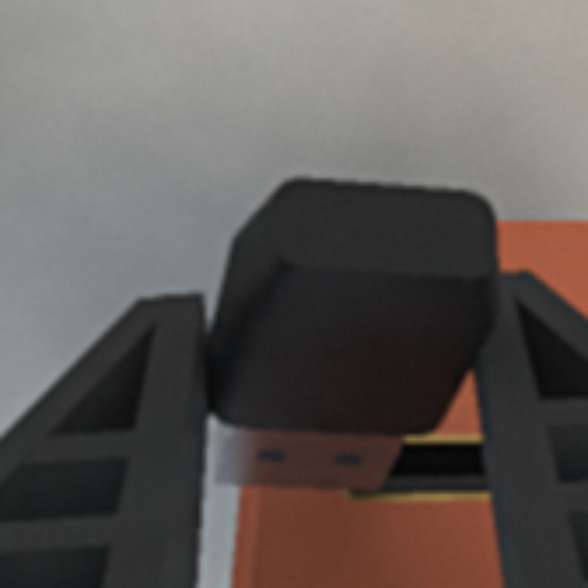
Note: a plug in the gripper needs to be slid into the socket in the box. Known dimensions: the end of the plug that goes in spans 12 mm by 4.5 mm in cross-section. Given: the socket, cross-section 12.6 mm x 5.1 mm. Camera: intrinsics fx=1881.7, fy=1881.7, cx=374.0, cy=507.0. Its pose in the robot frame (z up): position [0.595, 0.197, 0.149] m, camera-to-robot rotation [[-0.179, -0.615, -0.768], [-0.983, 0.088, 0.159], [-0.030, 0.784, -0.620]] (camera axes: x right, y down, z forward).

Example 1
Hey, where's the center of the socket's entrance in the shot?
[434, 467]
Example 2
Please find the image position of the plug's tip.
[296, 460]
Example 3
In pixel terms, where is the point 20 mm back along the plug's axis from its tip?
[346, 331]
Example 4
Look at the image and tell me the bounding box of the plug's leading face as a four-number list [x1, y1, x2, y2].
[212, 428, 379, 493]
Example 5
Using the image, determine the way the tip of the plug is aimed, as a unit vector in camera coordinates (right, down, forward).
[-0.19, 0.38, 0.90]
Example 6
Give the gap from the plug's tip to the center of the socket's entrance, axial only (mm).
3.2
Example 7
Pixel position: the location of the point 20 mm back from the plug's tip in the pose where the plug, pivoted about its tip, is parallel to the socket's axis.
[271, 258]
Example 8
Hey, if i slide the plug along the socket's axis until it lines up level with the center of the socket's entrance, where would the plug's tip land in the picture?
[299, 489]
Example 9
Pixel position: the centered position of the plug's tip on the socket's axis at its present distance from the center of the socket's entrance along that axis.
[433, 439]
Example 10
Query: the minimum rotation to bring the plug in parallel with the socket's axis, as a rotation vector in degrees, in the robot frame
[2, 15, 14]
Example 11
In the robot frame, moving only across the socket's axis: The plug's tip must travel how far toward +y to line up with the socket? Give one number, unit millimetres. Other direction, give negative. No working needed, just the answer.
-9.8
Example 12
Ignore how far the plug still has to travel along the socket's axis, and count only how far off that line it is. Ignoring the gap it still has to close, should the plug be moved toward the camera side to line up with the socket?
No
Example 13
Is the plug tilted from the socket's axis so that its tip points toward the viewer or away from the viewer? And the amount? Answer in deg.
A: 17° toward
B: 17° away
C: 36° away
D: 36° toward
B
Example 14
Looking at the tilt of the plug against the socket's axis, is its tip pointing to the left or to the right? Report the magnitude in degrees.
13° left
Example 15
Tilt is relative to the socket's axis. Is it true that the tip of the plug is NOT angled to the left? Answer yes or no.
no
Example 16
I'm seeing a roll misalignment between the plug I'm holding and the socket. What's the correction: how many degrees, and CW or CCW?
5° CW
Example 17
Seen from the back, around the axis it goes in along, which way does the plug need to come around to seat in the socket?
Clockwise
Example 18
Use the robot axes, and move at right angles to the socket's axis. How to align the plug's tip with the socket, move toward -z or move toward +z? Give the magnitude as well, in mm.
2.0 mm -z
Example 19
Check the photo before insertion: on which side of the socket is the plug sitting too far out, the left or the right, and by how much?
The left, 10.0 mm
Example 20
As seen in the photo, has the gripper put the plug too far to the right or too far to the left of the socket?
It has put it too far to the left.
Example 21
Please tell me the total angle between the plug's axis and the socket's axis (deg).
21
